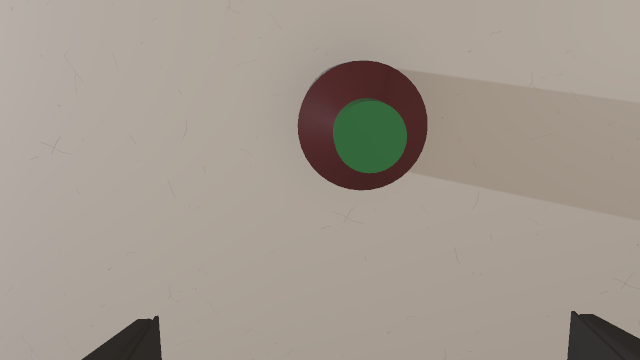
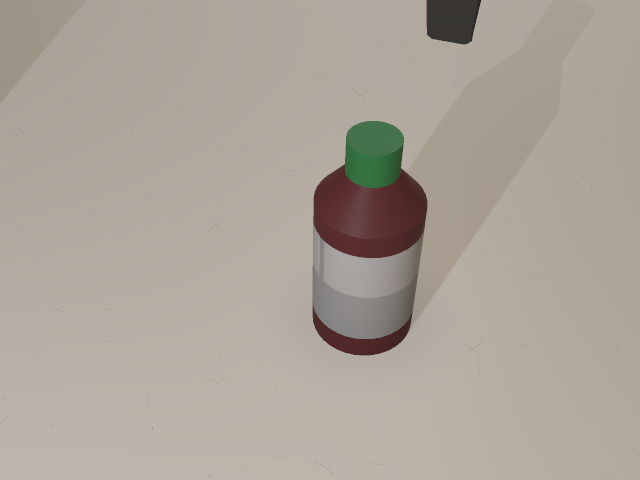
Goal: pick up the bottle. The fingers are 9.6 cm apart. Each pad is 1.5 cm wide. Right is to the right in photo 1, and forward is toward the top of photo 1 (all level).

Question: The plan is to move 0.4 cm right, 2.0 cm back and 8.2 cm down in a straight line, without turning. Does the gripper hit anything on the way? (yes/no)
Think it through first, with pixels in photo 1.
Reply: Path of the gripper's tip: (364, 342) to (356, 288)
Height above the table: 22.4 cm to 14.3 cm
Nothing is in the way.
Answer: no
